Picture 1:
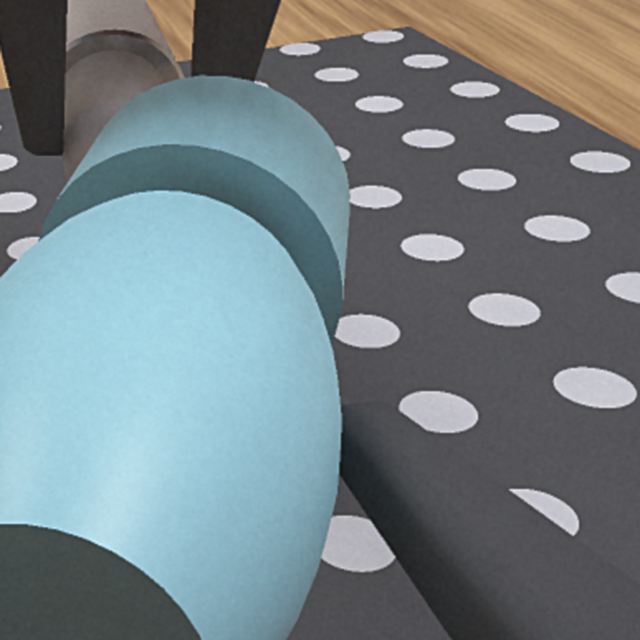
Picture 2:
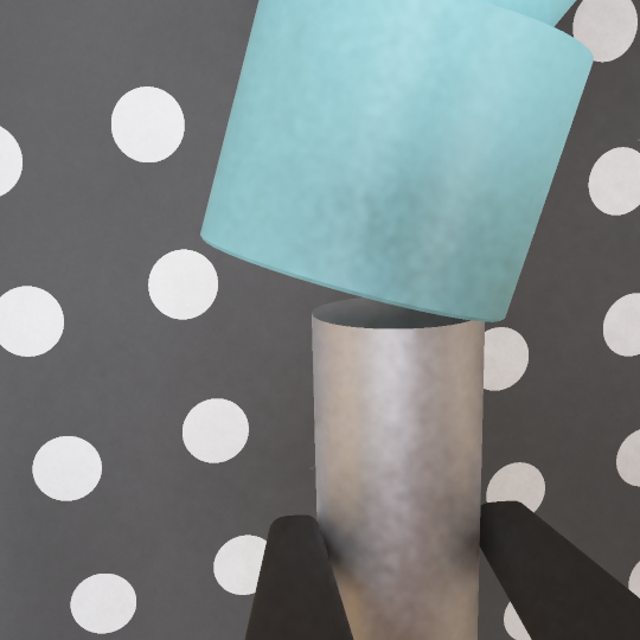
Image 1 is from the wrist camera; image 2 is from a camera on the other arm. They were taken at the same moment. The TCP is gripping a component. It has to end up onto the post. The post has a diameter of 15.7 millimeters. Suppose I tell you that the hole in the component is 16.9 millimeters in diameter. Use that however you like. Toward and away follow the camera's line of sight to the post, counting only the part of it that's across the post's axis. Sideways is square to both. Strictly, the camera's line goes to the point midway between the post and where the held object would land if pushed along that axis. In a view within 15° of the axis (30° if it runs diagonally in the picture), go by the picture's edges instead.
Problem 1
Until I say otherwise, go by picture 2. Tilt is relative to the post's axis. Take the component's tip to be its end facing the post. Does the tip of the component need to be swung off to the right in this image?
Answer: Yes.

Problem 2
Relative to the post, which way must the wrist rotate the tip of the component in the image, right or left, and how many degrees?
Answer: Right, 17 degrees

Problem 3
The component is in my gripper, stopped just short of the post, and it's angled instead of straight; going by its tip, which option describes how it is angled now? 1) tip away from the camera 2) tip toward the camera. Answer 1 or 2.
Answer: 2

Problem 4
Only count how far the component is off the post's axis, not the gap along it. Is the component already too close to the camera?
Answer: Yes

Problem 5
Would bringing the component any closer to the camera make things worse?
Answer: Yes
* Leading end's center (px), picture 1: (212, 197)
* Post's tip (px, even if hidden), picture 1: (148, 225)
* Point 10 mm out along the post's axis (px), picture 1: (160, 267)
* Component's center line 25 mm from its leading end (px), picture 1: (173, 308)
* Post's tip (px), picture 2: (396, 310)
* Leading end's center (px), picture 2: (348, 275)
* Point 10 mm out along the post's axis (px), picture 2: (396, 202)
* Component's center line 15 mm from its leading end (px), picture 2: (400, 98)
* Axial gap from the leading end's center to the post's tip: 4.5 mm
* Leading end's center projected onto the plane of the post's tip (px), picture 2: (349, 326)
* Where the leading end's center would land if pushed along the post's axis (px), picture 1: (204, 180)
